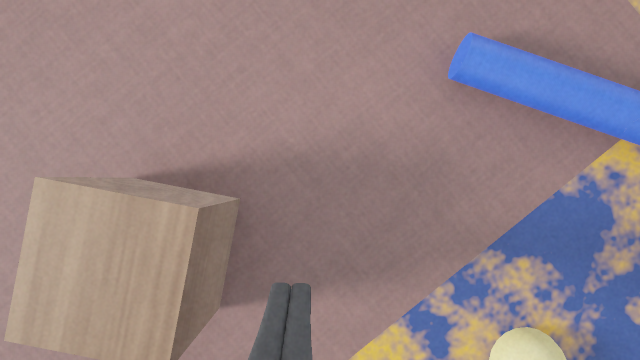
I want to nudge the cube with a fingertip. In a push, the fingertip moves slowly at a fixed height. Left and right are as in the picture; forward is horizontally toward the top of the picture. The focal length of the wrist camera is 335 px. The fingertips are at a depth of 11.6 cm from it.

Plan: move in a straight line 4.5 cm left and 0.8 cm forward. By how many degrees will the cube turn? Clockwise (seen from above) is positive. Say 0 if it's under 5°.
0
